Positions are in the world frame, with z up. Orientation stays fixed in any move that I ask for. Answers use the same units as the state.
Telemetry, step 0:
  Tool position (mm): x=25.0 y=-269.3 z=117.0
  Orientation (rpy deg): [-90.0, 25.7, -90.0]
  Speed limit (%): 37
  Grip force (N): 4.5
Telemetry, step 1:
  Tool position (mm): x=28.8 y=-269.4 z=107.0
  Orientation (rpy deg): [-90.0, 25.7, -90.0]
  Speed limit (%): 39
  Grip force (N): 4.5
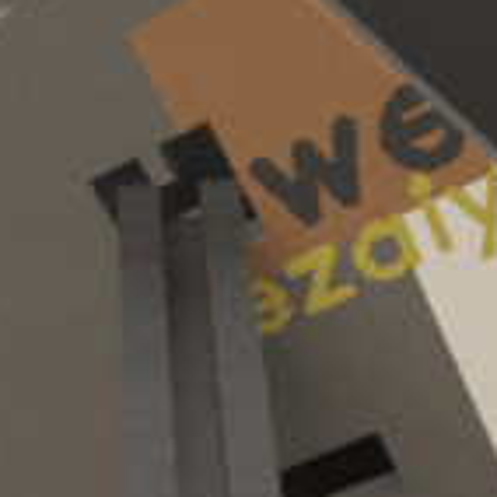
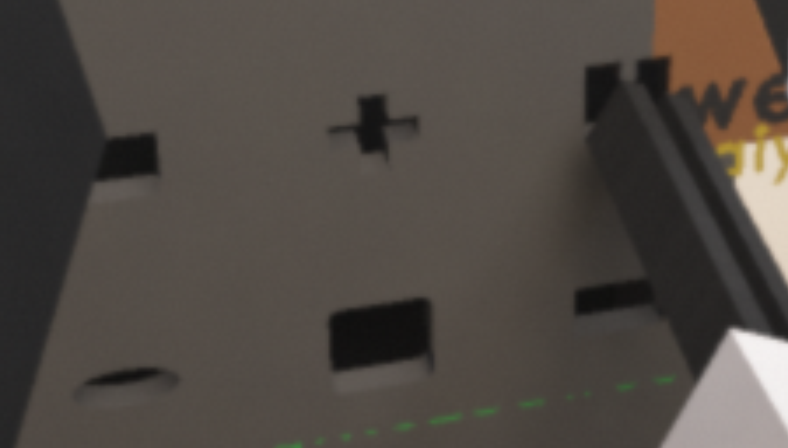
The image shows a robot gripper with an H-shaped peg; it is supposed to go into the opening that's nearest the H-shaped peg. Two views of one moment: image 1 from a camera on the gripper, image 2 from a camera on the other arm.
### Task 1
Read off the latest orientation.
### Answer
[-90.0, 25.7, -90.0]
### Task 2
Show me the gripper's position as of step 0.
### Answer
x=25.0 y=-269.3 z=117.0
